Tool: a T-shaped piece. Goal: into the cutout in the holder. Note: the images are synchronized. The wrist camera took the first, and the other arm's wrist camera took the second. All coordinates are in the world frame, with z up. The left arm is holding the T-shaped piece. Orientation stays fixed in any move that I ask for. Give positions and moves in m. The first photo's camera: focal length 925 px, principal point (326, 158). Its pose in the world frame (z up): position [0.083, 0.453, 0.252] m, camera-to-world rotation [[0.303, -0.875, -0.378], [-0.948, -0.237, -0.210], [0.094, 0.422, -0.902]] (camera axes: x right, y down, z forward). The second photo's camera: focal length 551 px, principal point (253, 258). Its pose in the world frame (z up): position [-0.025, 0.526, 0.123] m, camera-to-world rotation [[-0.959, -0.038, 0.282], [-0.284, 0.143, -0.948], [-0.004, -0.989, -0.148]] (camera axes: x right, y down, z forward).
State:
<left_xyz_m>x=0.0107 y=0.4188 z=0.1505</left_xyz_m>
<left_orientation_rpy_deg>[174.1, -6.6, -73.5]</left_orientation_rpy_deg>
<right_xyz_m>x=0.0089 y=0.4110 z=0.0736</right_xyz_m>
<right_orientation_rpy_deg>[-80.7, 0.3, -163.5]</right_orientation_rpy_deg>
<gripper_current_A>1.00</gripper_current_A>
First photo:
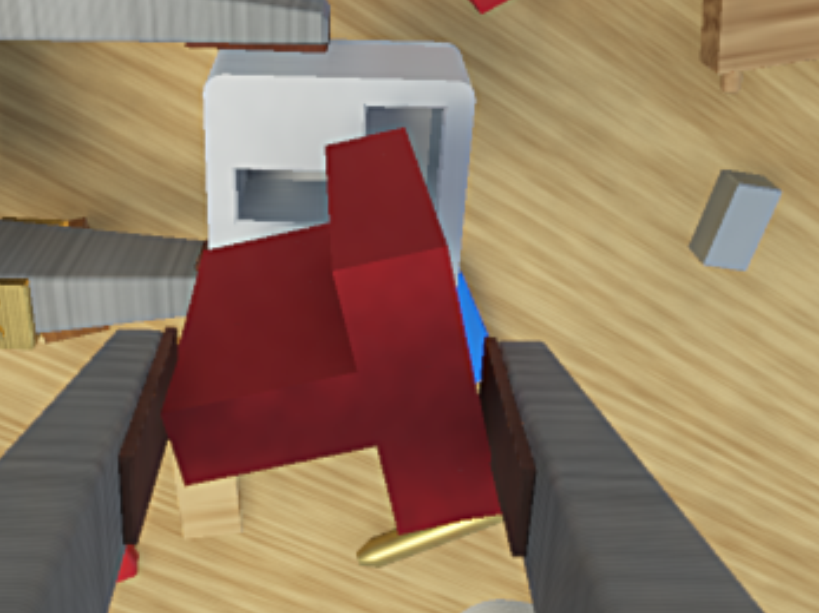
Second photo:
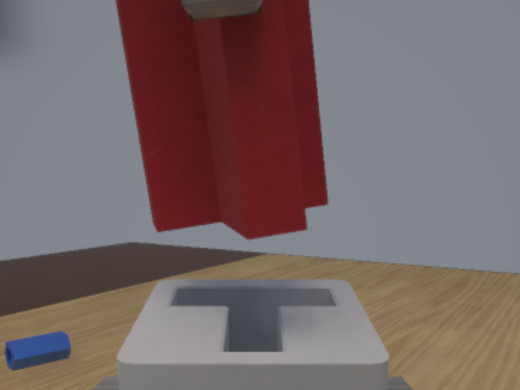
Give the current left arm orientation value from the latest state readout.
[174.1, -6.6, -73.5]

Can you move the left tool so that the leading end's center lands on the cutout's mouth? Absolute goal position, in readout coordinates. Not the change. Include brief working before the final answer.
Now at x=0.0107 y=0.4188 z=0.1505
Move by x=0.0013 y=-0.0051 z=-0.0210
x: 0.0107 + 0.0013 = 0.0120
y: 0.4188 - 0.0051 = 0.4137
z: 0.1505 - 0.0210 = 0.1295
Answer: x=0.0120 y=0.4137 z=0.1295
